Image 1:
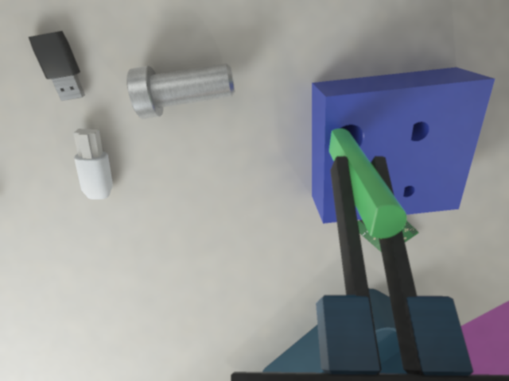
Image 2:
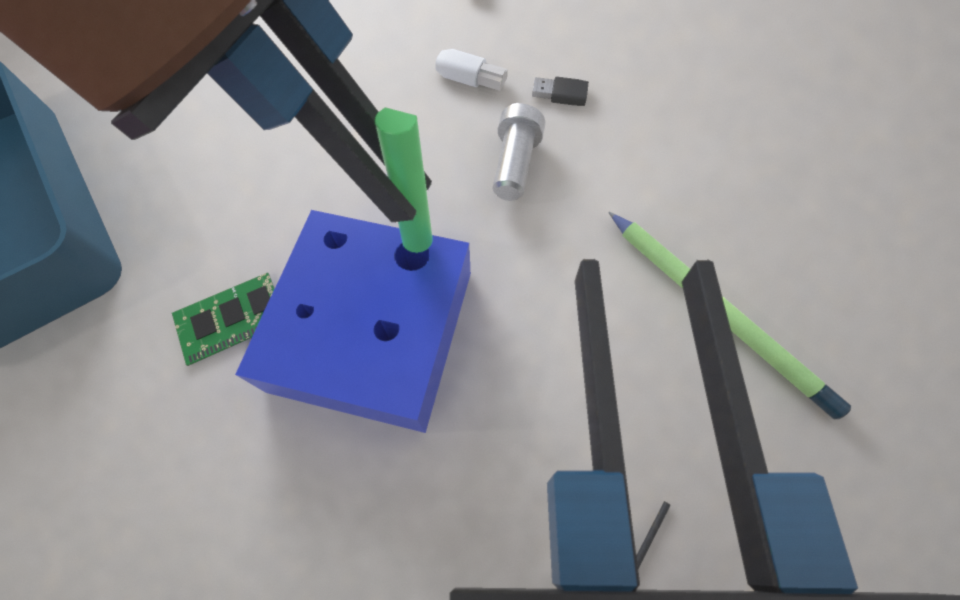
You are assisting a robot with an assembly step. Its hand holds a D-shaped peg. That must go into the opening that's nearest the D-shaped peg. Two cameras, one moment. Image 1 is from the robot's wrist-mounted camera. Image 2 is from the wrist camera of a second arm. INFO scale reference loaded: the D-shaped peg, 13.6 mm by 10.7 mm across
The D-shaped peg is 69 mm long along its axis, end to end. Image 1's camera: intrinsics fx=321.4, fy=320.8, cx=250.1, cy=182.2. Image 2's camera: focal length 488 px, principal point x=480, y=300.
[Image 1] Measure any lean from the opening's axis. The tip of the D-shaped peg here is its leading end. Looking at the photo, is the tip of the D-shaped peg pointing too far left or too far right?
It's pointing too far right.
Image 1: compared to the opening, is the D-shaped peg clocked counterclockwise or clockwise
clockwise
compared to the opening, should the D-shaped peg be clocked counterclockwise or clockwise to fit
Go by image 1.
counterclockwise
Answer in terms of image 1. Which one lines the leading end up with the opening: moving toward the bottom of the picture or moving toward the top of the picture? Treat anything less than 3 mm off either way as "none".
none
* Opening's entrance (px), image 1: x=348, y=139
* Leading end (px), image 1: x=337, y=140
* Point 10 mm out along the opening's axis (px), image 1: x=354, y=146
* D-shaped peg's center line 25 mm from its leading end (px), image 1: x=350, y=162
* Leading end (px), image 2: x=417, y=239
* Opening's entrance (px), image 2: x=412, y=255
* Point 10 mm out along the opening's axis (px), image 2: x=409, y=243
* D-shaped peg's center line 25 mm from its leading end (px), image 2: x=411, y=204
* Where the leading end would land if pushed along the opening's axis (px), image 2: x=418, y=243
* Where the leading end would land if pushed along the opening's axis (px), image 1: x=336, y=138
